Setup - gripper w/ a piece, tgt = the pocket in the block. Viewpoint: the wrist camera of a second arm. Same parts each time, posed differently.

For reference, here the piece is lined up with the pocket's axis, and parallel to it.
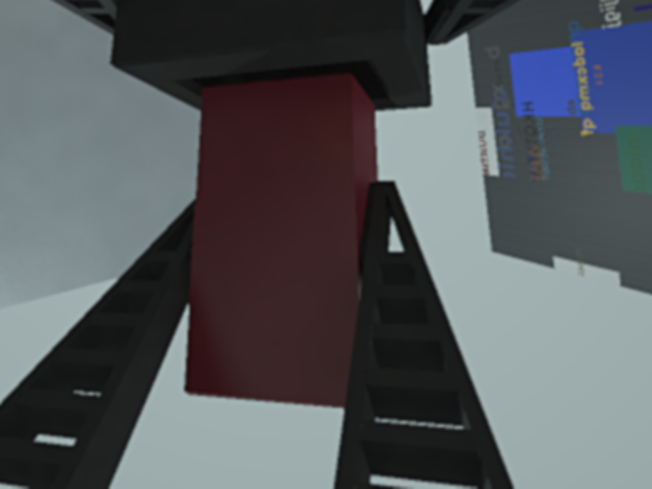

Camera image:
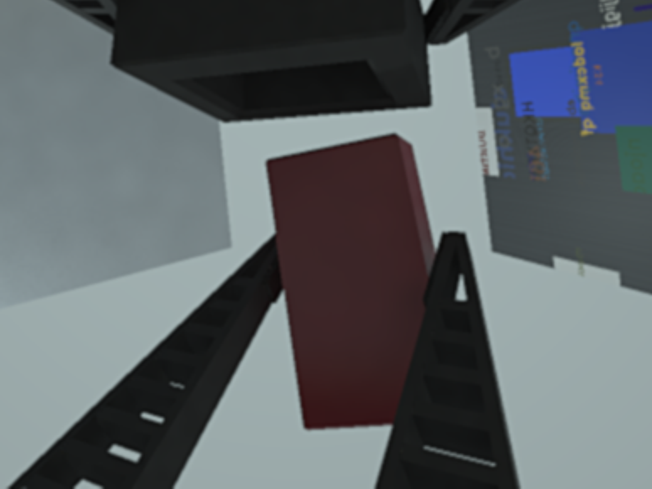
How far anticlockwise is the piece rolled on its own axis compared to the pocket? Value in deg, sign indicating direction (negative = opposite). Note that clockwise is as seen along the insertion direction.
1

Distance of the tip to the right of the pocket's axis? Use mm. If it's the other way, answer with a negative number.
14

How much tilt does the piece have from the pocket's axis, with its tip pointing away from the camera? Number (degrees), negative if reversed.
-3
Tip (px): (342, 149)
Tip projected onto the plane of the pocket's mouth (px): (341, 115)
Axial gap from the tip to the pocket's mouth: 11 mm

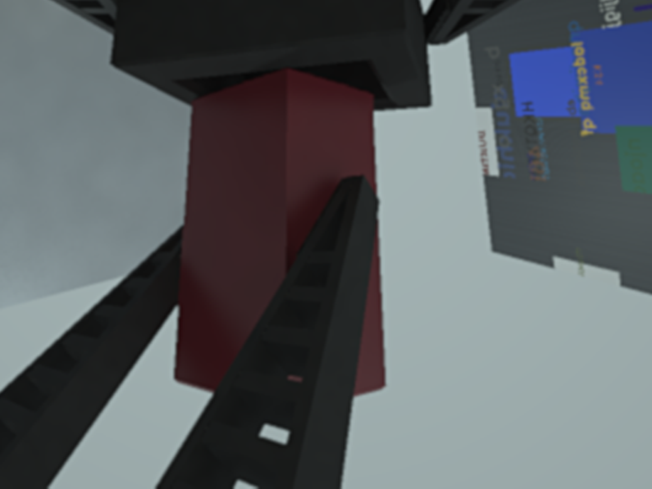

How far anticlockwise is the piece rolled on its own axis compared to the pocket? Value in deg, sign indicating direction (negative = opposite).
28

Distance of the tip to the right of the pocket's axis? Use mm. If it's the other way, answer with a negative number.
-4

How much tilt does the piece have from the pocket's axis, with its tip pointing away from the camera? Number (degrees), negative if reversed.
0
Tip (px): (280, 95)
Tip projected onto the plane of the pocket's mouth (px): (280, 94)
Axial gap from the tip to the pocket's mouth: 0 mm

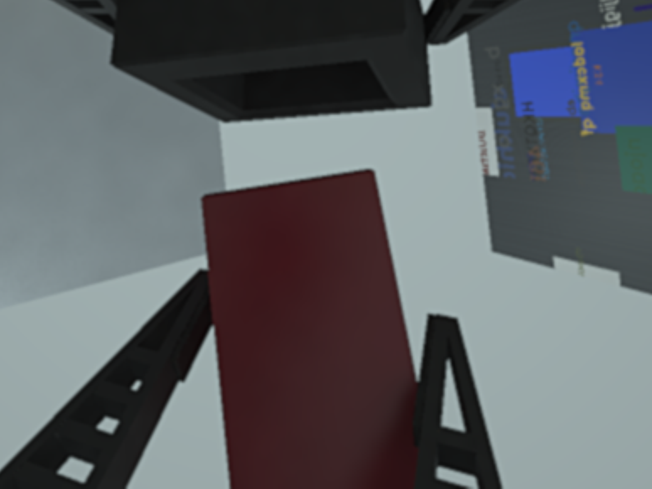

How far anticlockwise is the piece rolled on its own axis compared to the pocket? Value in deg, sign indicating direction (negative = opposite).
-20

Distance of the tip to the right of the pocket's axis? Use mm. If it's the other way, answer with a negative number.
-1

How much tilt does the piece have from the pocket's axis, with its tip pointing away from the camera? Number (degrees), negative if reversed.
0
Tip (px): (287, 188)
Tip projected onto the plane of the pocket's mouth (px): (288, 89)
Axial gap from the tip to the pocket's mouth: 25 mm

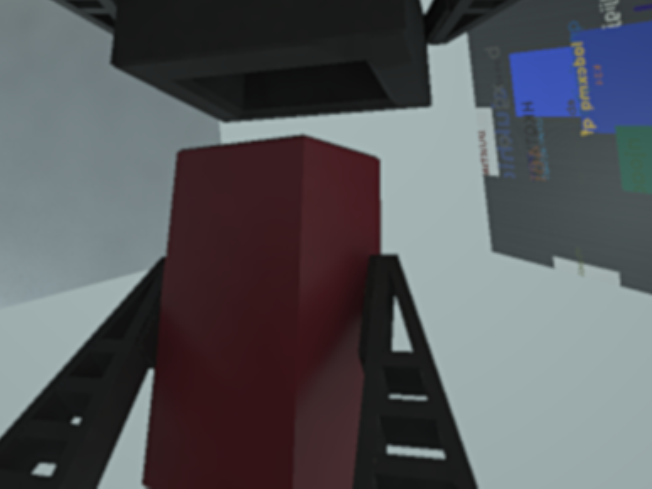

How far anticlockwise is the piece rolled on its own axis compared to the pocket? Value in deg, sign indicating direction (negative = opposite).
20

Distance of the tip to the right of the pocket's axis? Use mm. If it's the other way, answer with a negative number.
-4

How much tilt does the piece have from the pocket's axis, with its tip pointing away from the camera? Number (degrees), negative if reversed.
0
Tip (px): (278, 152)
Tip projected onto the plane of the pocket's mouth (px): (279, 83)
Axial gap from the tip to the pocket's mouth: 17 mm

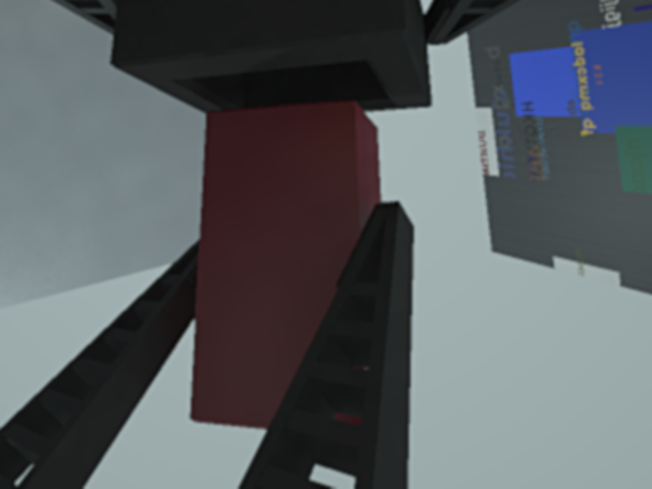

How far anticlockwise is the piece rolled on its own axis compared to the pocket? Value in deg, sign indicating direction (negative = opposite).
0

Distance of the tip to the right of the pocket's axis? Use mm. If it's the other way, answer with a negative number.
1

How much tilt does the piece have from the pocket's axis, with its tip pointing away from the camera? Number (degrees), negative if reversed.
0
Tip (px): (296, 117)
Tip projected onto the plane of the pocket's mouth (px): (296, 97)
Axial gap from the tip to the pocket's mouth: 6 mm
